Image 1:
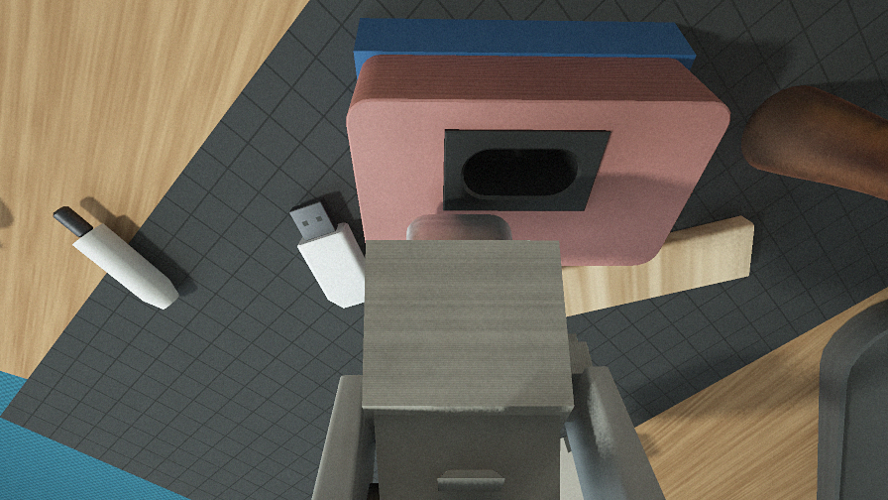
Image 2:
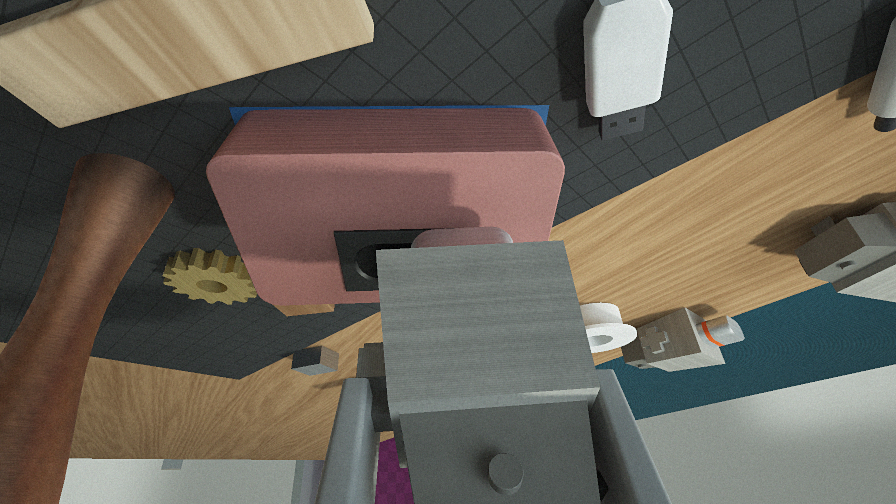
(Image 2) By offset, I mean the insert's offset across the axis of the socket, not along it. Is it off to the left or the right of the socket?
right
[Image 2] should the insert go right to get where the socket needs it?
no
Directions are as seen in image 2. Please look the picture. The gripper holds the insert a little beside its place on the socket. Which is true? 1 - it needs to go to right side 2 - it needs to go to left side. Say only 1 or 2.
2
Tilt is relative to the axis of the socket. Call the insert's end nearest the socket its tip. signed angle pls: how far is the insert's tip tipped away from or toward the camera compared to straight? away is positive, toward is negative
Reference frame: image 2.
+2°
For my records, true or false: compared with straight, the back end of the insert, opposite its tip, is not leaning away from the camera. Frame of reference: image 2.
True
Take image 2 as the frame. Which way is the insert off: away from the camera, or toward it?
toward
